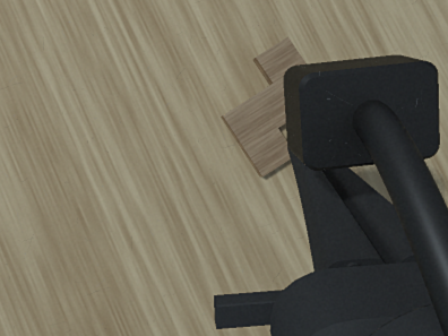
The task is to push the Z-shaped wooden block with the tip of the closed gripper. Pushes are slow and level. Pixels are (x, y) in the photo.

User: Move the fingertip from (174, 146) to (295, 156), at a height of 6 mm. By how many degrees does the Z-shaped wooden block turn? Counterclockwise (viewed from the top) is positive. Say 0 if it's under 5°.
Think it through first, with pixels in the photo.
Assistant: In the photo, it goes mostly right.
The center of mass is at (273, 106).
The push's line passes below the center of mass.
Pushing right, below the center of mass, turns it counterclockwise.
Answer: 35
